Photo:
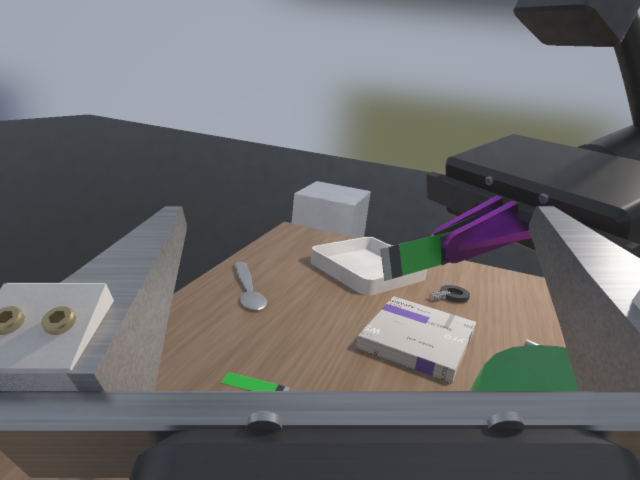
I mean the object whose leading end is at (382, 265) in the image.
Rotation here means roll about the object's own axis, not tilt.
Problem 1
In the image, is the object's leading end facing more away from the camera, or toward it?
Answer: Toward
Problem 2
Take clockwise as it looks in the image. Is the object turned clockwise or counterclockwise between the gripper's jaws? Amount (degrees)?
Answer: Counterclockwise, 16°
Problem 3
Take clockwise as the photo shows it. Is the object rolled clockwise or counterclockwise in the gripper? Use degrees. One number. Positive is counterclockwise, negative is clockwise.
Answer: +16
